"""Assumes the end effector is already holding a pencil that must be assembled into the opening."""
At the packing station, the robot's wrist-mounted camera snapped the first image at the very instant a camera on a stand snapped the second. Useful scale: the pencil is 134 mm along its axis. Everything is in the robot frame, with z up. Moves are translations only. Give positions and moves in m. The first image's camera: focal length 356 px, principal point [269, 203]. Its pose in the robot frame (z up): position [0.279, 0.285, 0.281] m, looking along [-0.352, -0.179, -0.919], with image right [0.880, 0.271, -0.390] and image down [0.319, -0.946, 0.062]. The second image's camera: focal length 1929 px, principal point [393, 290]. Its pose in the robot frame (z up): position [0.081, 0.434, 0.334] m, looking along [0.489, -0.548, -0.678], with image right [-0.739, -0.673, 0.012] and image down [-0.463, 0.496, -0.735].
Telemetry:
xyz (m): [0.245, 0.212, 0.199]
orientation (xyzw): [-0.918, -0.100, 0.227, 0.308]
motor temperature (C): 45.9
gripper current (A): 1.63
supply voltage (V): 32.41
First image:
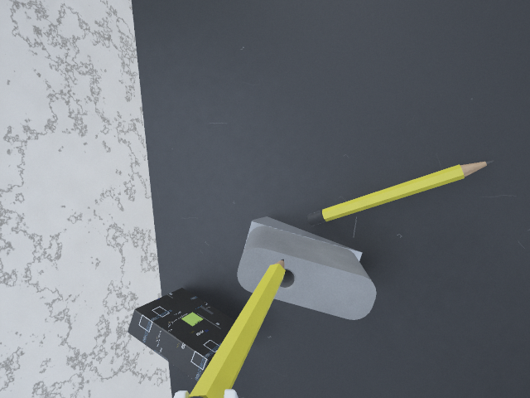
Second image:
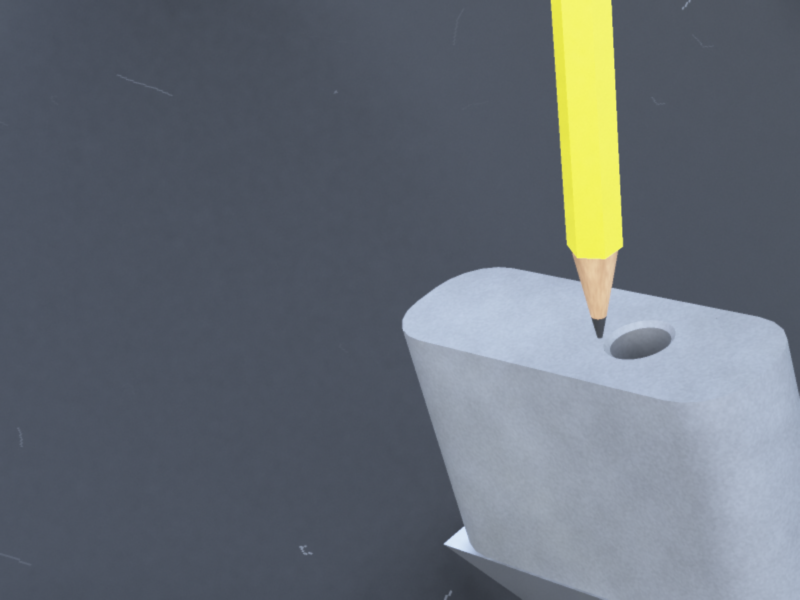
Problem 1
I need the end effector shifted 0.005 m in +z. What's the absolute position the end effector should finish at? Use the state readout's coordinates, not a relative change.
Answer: [0.245, 0.212, 0.204]
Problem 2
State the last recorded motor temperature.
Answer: 45.9 C
